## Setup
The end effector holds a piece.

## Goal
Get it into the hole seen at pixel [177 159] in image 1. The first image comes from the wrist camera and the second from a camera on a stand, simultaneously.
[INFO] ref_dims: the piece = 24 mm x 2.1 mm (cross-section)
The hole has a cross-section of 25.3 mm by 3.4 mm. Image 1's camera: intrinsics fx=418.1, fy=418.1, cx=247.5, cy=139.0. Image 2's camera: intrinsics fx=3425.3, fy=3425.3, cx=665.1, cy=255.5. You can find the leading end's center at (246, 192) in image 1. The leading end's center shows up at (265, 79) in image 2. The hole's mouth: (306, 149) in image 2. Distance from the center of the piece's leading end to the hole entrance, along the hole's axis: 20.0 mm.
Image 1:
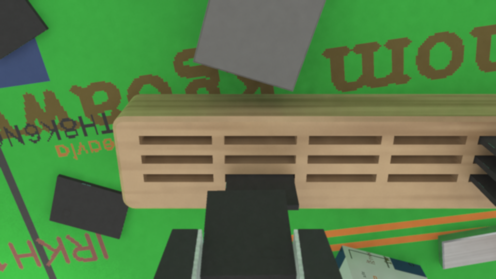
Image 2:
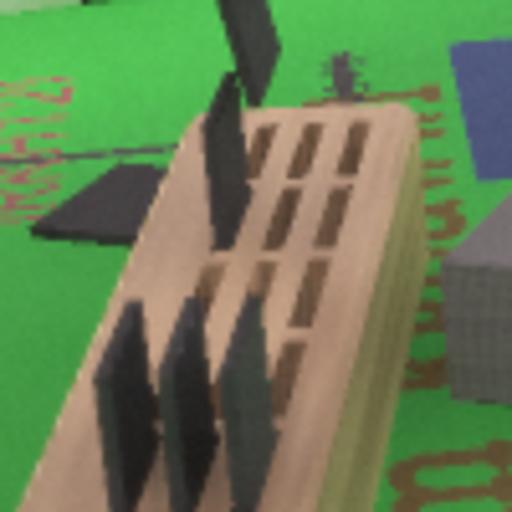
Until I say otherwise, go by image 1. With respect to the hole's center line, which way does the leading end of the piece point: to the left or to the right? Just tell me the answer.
Left
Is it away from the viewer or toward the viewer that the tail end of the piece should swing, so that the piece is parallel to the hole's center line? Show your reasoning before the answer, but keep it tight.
If it were straight, the piece would be seen about 31° from end-on
It's seen about 42° from end-on
Its tail end leans 42 - 31 = 11° away from the viewer, so its leading end points toward the viewer
Final answer: Toward
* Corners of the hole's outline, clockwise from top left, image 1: (140, 155), (212, 155), (212, 163), (141, 163)
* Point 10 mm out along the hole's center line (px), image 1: (172, 173)
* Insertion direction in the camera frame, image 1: [0.00, -0.41, 0.91]
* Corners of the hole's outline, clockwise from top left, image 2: (305, 122), (326, 121), (307, 177), (285, 178)
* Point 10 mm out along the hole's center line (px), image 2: (300, 89)
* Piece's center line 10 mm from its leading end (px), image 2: (247, 17)
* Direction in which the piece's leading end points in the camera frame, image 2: [0.23, 0.90, 0.38]
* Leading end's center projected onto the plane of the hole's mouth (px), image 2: (278, 206)
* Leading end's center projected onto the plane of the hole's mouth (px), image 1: (246, 162)
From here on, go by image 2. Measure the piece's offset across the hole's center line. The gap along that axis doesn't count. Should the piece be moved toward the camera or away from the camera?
away from the camera
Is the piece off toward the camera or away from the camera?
toward the camera
